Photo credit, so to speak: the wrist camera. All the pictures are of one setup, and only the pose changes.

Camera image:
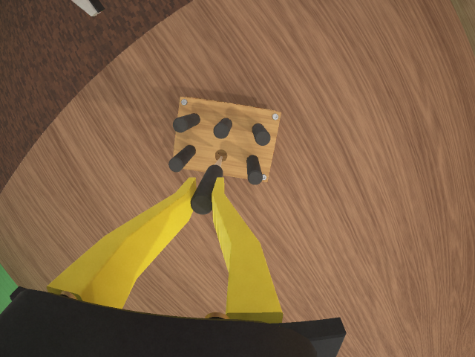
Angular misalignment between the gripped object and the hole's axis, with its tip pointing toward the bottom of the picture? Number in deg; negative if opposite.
0

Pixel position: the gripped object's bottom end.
[221, 156]

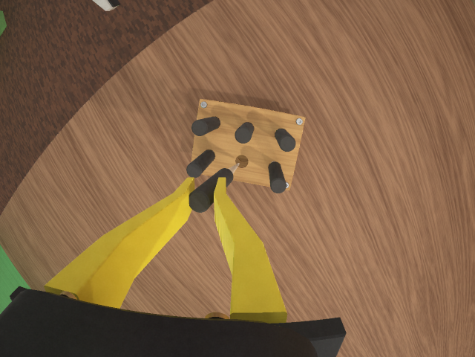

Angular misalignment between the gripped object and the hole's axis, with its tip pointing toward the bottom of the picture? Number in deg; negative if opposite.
+2

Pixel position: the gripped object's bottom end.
[238, 163]

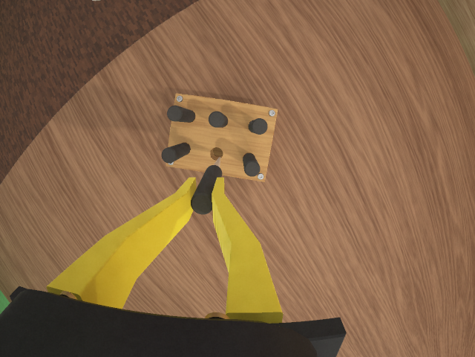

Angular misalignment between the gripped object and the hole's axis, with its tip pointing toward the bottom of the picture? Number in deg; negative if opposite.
-6

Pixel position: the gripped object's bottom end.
[219, 157]

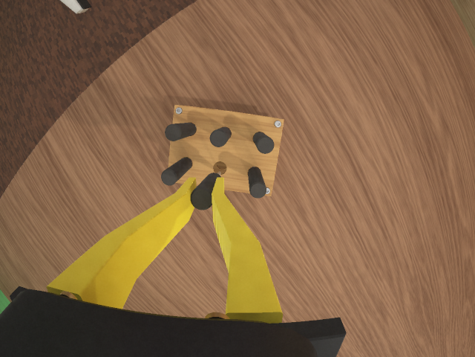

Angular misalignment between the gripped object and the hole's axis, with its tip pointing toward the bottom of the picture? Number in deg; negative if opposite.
+5

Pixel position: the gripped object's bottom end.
[220, 172]

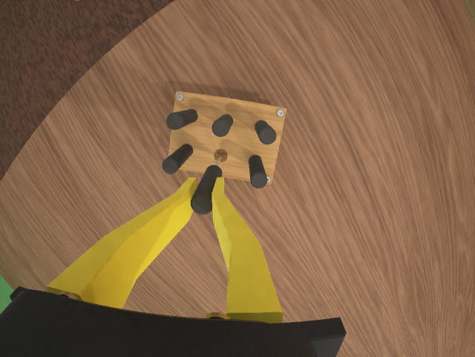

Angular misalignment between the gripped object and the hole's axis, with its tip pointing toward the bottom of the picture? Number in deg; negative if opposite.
0

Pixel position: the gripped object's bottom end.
[219, 157]

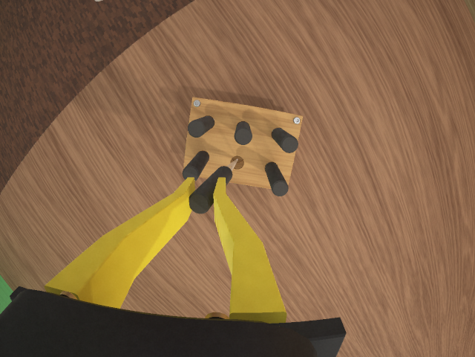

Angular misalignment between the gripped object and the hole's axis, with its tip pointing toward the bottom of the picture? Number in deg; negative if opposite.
0

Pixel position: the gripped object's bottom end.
[237, 159]

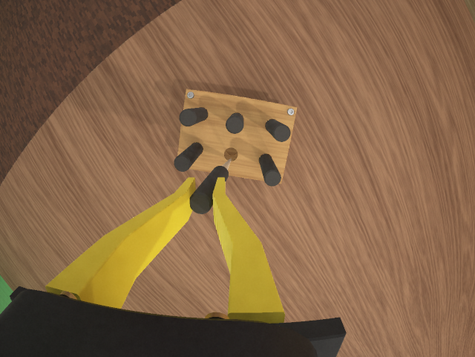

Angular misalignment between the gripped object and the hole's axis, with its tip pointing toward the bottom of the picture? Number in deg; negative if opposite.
0

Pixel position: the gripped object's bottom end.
[230, 158]
